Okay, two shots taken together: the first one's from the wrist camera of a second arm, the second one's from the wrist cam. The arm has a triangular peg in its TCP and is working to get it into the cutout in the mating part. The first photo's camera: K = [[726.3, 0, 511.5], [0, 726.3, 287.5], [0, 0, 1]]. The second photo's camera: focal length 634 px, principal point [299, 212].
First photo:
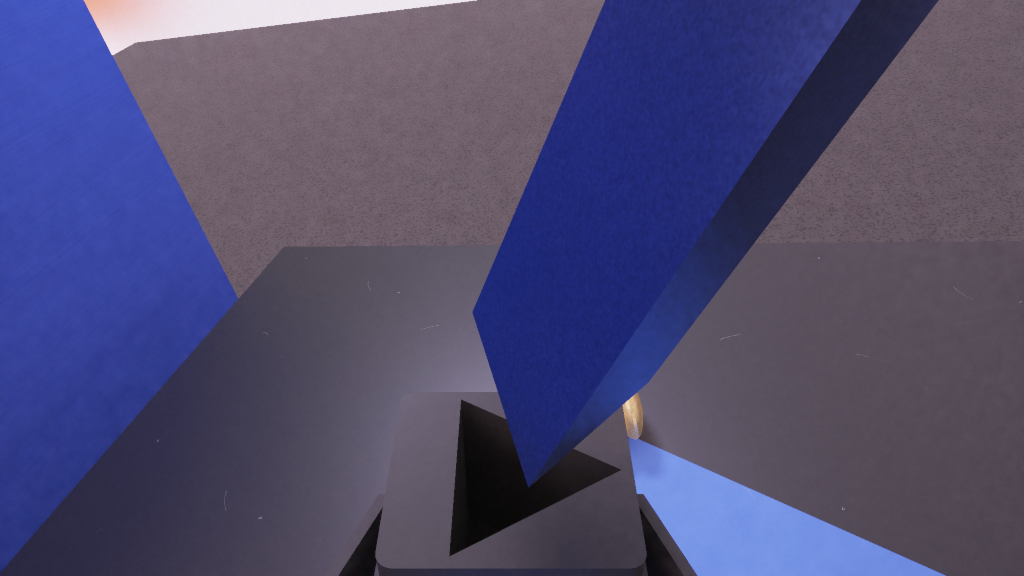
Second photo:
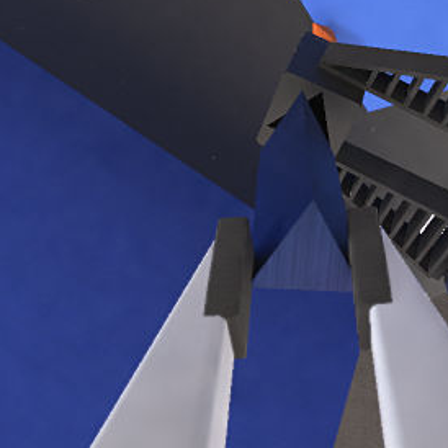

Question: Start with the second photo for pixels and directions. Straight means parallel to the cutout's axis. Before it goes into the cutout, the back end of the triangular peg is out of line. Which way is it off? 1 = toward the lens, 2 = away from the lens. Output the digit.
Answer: 1
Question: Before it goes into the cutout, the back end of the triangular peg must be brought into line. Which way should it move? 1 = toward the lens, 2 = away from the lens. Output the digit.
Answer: 2
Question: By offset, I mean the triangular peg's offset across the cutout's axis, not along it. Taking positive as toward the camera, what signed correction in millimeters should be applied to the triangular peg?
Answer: -5.4 mm
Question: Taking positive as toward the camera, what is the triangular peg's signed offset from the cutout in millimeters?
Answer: +5.4 mm
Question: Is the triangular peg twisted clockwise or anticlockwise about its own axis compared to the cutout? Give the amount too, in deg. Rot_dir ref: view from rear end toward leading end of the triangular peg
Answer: anticlockwise, 18 deg
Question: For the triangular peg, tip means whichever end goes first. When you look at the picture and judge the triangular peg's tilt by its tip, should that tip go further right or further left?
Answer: The tip should go further right.
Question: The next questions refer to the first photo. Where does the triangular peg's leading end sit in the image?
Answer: [551, 388]
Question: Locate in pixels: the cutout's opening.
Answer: [511, 469]
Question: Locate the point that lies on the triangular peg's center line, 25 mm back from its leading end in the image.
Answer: [632, 255]
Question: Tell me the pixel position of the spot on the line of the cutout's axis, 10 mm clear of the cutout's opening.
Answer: [511, 421]
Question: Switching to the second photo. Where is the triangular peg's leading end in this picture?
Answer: [298, 133]
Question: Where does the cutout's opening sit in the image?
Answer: [306, 124]
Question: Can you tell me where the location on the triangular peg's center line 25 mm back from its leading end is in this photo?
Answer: [300, 159]
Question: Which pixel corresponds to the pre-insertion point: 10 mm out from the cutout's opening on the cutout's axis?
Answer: [300, 139]
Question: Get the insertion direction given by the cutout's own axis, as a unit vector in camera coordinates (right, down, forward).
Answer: [0.21, -0.63, 0.74]
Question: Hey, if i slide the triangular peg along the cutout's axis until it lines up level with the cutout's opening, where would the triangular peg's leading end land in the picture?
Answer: [307, 111]
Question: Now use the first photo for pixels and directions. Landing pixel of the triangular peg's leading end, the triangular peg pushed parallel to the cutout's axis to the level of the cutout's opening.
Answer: [548, 459]
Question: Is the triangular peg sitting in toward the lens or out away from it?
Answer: out
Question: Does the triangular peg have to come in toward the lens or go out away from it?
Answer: in
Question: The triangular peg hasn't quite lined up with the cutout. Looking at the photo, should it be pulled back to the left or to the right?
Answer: It should be pulled back to the left.
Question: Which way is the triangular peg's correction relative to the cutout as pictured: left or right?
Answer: Left
